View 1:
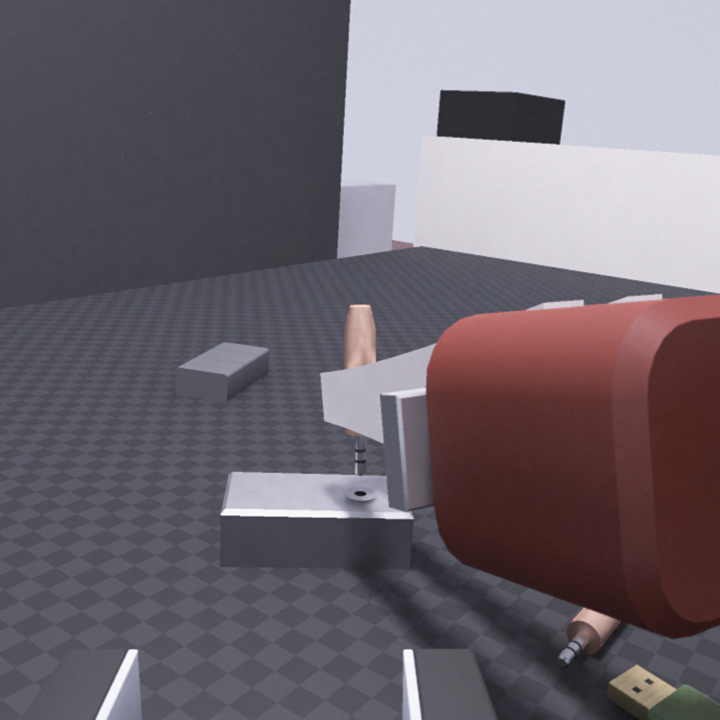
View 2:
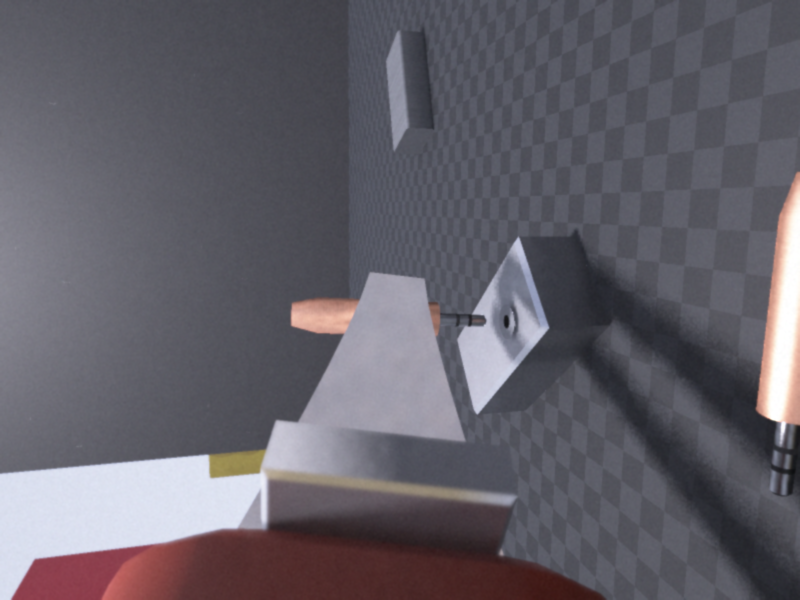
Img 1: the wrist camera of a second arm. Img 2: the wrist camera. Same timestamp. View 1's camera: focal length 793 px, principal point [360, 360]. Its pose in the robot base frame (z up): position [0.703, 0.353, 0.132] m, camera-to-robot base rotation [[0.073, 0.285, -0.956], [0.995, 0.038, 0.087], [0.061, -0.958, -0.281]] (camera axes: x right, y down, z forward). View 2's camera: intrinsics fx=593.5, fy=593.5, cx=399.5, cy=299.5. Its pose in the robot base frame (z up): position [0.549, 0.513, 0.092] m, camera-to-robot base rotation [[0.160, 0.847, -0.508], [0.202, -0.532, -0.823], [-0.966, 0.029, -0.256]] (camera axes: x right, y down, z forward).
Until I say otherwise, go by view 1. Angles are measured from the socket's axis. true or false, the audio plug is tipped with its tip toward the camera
true
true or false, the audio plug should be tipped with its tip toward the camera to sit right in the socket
false
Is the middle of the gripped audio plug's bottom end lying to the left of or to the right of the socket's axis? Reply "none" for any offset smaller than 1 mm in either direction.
none
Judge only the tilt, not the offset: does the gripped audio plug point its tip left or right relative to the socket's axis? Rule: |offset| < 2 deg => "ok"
right
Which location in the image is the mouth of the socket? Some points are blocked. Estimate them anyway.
[360, 493]
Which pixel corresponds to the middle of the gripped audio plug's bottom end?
[360, 474]
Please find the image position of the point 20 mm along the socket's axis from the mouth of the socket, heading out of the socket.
[364, 435]
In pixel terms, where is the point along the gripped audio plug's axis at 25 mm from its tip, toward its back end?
[360, 397]
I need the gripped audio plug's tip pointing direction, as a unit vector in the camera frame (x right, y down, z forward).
[0.00, 0.99, 0.17]
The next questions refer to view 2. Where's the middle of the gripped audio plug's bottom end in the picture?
[485, 321]
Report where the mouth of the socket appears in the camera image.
[506, 321]
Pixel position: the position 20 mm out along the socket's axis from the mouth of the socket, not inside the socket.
[439, 324]
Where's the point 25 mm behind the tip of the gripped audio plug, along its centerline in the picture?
[397, 317]
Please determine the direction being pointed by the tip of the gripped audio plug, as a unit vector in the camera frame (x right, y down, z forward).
[0.99, 0.04, 0.15]
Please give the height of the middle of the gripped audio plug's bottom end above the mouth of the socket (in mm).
6.3 mm
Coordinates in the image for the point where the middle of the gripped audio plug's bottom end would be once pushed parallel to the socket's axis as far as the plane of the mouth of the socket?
[505, 320]
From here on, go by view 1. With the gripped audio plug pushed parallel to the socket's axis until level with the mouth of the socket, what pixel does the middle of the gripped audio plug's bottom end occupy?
[359, 492]
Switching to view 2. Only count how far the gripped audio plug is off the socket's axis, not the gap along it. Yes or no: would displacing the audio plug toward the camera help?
Yes
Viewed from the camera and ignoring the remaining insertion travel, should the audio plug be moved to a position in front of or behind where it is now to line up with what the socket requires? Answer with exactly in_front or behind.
in_front
